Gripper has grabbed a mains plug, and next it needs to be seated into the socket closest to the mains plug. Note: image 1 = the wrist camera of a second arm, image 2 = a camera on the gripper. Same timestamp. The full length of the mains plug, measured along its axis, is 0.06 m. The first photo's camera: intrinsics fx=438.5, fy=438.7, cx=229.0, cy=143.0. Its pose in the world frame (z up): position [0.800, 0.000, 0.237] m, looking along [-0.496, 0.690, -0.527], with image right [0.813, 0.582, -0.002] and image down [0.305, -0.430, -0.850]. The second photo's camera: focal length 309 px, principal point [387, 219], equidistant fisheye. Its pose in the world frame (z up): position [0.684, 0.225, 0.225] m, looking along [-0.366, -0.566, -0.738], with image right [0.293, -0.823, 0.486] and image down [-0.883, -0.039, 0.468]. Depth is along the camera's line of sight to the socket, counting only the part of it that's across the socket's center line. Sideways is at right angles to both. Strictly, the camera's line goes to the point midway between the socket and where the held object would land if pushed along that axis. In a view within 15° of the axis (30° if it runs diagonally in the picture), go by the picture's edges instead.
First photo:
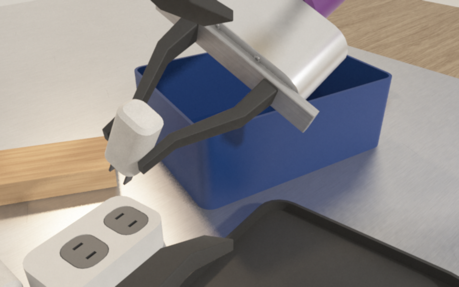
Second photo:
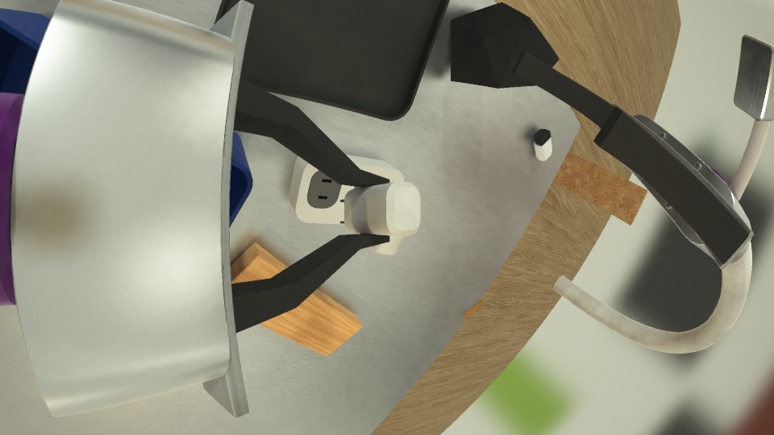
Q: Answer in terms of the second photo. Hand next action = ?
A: Tilt the mains plug's rear end 21 degrees left and 18 degrees to the far side, pivoting on its leading end. Twist it 2 degrees clockwise, as seen from its rear end. Move the mains plug 0.9 mm to the far side. Then slide it straight in.
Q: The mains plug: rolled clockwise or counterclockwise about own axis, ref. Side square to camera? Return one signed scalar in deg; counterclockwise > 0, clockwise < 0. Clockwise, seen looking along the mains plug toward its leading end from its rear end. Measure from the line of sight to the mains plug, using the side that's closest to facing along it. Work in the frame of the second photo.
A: -3
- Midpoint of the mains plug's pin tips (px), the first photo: [120, 175]
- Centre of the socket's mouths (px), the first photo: [126, 219]
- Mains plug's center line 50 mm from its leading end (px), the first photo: [137, 125]
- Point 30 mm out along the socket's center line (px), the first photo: [120, 184]
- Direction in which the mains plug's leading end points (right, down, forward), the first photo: [-0.37, 0.60, 0.71]
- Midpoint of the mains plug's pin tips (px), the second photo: [344, 211]
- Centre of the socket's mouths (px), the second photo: [324, 189]
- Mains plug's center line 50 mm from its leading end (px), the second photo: [394, 209]
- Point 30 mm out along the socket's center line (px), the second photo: [340, 208]
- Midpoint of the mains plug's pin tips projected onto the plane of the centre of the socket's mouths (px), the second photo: [324, 188]
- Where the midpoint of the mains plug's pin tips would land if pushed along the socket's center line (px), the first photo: [127, 220]
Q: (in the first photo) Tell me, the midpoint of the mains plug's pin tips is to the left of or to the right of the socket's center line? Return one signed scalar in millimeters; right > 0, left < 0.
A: +0.8
